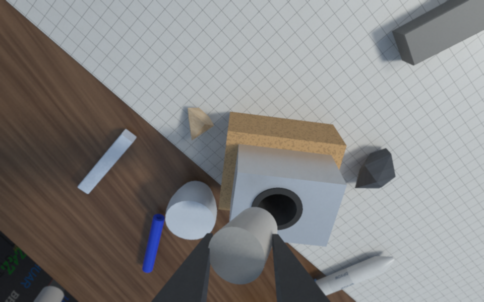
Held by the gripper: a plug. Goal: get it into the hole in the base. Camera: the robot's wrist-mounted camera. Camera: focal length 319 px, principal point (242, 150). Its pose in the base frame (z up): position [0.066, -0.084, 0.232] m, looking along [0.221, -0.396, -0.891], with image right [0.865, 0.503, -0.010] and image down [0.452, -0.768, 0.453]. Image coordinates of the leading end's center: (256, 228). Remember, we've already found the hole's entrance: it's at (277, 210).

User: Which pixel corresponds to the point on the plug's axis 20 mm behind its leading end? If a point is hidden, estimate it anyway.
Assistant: (245, 242)
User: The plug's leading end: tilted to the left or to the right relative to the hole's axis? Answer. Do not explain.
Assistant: right
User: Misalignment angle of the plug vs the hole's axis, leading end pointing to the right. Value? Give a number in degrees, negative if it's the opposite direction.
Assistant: 14
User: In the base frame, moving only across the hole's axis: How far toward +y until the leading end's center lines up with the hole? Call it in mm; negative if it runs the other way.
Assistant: -0.1
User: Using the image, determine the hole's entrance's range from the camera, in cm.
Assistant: 19.7 cm
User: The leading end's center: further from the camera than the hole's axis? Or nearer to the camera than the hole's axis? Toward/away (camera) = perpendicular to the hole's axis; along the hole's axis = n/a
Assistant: nearer
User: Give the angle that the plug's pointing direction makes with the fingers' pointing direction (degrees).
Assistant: 26
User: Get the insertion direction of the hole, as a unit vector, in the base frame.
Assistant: [0.00, 0.00, -1.00]
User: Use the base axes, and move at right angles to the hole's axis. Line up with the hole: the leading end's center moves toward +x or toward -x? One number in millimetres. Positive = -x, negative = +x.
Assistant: -15.7
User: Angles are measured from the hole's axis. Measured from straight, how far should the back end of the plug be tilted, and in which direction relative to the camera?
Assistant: 22°, away from the camera
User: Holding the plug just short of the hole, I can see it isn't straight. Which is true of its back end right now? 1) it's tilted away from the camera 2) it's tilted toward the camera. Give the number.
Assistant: 2
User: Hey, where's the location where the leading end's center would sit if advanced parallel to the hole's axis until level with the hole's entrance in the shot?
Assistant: (254, 199)
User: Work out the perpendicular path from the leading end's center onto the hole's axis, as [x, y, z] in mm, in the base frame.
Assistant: [15.7, -0.1, 0.0]
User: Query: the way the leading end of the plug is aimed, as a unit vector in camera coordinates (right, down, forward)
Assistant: [0.29, -0.11, 0.95]
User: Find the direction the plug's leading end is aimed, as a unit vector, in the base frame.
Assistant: [0.41, -0.15, -0.90]
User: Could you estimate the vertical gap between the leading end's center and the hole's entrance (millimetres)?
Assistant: 25.5
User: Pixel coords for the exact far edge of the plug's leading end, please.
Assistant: (256, 248)
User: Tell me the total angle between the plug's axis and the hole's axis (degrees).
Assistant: 26
